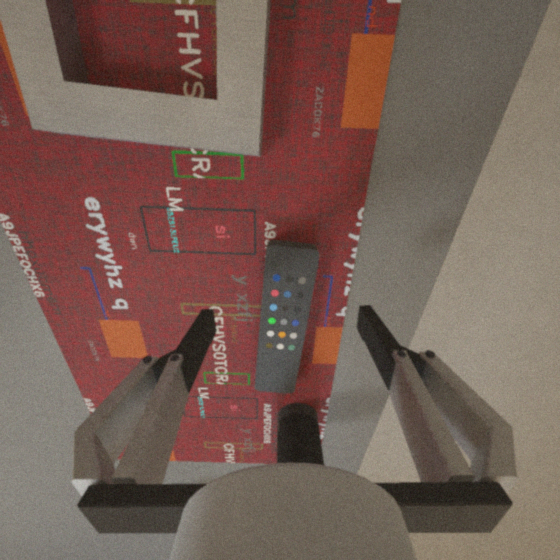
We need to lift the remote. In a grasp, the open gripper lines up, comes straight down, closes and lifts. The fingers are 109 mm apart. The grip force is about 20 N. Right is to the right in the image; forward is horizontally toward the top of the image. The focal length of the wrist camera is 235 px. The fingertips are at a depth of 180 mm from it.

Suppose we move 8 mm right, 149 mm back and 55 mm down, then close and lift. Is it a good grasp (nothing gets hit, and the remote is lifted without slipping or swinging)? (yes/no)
no

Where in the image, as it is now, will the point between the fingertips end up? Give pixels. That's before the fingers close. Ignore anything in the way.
(290, 393)

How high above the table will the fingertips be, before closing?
12 mm
